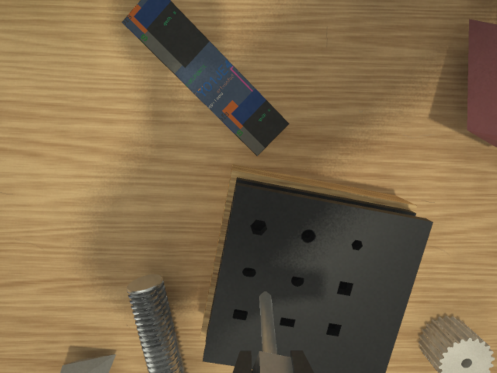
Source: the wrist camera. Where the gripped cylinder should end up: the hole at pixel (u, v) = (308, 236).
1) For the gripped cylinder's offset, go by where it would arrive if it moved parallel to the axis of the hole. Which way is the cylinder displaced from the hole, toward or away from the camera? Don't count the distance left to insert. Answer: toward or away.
away
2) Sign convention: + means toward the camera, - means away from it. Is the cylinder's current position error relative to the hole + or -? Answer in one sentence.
The error is -.
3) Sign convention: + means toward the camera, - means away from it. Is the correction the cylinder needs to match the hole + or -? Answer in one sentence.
The correction is +.
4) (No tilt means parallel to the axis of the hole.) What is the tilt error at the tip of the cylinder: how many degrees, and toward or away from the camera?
10° toward the camera
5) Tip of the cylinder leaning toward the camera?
Yes
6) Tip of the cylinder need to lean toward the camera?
No
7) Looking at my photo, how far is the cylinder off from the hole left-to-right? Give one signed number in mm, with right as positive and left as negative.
-25.8 mm
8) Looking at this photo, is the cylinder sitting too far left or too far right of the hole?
It's sitting too far left.
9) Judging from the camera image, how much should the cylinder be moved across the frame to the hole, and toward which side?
25.8 mm toward the right
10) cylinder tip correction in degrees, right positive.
-5
